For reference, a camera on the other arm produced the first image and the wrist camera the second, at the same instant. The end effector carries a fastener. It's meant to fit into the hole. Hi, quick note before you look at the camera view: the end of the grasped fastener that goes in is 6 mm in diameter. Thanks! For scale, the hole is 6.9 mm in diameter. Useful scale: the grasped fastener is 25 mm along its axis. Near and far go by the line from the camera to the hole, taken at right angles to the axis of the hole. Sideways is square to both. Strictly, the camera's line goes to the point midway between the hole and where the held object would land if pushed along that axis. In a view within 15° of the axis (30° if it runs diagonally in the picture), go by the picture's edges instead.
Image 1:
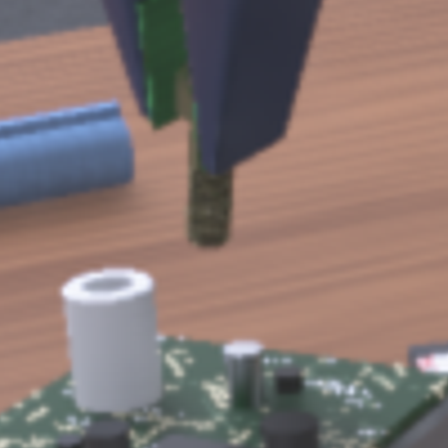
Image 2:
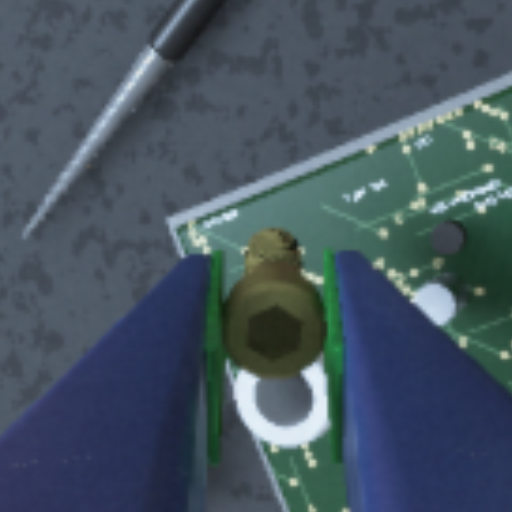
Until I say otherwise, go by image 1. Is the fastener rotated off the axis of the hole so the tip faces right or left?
Left
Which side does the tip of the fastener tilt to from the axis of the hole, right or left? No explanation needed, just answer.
Left
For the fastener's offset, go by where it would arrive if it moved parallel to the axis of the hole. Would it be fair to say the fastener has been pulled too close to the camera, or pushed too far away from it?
pushed
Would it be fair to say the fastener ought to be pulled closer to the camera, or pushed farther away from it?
pulled
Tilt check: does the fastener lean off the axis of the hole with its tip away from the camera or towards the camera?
Away
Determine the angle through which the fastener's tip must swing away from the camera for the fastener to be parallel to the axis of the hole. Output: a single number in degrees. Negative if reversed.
-22
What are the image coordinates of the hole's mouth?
(108, 284)
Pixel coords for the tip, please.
(208, 236)
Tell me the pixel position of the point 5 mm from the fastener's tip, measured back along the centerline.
(209, 205)
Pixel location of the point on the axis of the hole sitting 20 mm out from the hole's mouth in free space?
(93, 130)
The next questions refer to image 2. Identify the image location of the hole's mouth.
(283, 397)
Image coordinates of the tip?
(273, 253)
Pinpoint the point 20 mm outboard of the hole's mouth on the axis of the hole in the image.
(210, 446)
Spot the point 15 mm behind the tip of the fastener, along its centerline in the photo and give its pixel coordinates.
(273, 297)
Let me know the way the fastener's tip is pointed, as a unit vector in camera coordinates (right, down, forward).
[0.02, -0.12, 0.99]
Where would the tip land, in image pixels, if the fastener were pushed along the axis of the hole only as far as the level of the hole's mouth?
(280, 250)
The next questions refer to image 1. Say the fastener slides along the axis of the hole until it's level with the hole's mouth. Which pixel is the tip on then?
(209, 253)
